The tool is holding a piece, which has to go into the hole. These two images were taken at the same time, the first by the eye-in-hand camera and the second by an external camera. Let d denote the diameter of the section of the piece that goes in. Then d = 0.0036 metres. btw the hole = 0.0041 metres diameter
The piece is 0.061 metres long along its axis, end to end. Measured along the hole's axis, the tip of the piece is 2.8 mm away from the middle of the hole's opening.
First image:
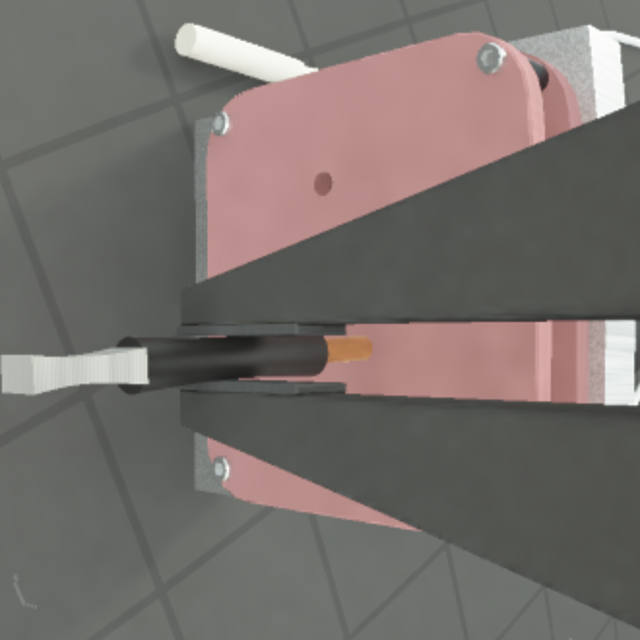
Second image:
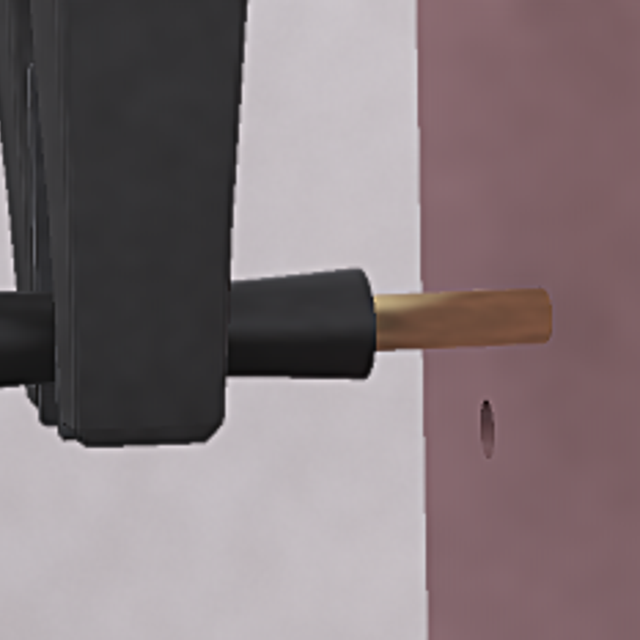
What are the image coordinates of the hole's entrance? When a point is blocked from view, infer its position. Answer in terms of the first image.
[323, 183]

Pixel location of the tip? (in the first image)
[364, 347]

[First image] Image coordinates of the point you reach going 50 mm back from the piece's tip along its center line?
[94, 368]

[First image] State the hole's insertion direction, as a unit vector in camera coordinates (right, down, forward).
[0.82, -0.01, 0.57]

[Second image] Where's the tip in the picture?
[544, 315]

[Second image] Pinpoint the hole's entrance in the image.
[487, 429]

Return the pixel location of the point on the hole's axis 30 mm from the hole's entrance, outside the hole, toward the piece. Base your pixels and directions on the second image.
[61, 446]

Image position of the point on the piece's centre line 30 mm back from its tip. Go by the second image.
[89, 335]

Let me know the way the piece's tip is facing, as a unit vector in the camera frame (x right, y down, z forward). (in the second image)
[0.94, -0.08, 0.34]

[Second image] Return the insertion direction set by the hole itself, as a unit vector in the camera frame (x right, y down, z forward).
[0.96, -0.07, 0.29]

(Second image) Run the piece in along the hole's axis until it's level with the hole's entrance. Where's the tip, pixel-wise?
[586, 314]

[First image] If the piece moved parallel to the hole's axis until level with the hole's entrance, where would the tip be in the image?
[375, 348]

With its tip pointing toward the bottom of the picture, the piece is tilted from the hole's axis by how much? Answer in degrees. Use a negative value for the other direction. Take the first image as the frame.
-3

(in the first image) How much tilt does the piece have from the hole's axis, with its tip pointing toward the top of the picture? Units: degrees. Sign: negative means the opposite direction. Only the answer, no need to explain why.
3

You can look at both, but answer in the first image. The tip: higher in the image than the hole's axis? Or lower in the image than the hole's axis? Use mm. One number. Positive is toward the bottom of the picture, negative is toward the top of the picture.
25.3

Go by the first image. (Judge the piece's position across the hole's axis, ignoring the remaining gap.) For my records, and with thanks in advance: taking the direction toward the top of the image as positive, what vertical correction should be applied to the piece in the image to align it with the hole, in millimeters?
+25.3 mm

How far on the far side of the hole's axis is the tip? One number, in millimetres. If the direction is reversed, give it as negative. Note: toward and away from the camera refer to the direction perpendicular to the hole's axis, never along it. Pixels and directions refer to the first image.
-14.4

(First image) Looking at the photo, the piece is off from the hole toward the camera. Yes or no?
Yes
